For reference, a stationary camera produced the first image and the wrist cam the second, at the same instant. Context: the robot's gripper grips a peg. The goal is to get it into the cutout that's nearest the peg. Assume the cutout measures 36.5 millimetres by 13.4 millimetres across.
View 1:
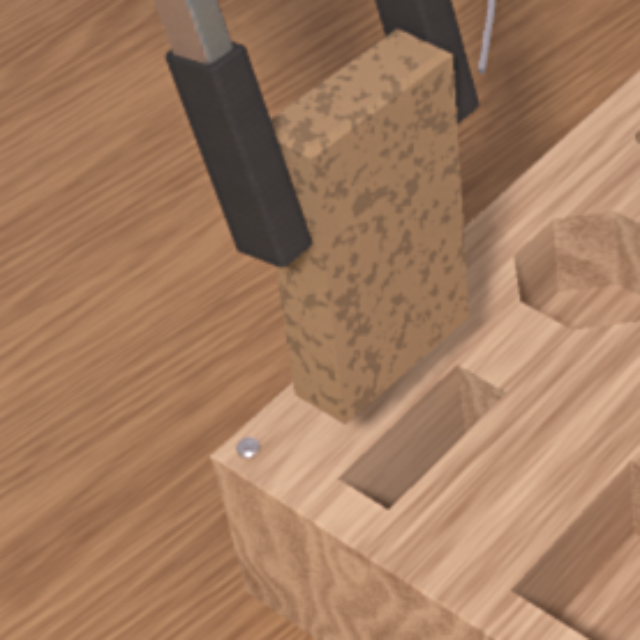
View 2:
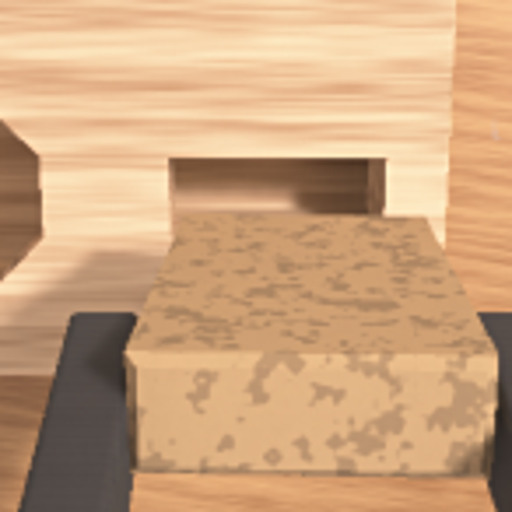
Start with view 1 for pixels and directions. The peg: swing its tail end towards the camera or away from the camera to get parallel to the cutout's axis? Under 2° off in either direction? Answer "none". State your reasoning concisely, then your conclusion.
Tip at x=384, y=359
50 mm back along its center line: x=363, y=159
If it were straight, that would be at x=352, y=169
The difference has a component of 9.0 px away from the camera
At about 3.82 px/mm, that's 9.0 / 3.82 = 2.4 mm
Its tail end leans asin(2.4 / 50) = 3° that way, so its tip points towards the camera
=> towards
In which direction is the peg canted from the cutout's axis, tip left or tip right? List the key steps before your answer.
Tip at x=384, y=359
50 mm back along its center line: x=363, y=159
If it were straight, that would be at x=352, y=169
The difference has a component of 11.9 px right
At about 5.71 px/mm, that's 11.9 / 5.71 = 2.1 mm
Its tail end leans asin(2.1 / 50) = 2° that way, so its tip points left
=> left
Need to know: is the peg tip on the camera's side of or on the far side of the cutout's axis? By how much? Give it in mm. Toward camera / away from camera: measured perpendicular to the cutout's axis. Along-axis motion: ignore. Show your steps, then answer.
Tip at x=384, y=359, cutout at x=423, y=435
Gap along the axis ≈ 22.3 mm
Pushed straight in, it lands at x=396, y=433
Its miss has a component of 6.3 px away from the camera
Scale that way ≈ 3.84 px/mm
Offset = 6.3 / 3.84 = 1.6 mm
=> 1.6 mm to the far side
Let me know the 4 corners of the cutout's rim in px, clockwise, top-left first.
x=337, y=478, x=456, y=364, x=507, y=392, x=388, y=510
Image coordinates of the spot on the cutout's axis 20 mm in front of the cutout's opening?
x=413, y=368
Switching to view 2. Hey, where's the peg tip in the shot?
x=303, y=255
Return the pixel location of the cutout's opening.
x=277, y=196
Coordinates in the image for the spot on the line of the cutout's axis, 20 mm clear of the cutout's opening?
x=284, y=221
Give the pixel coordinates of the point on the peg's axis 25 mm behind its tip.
x=305, y=301
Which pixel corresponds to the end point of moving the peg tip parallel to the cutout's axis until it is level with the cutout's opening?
x=293, y=224
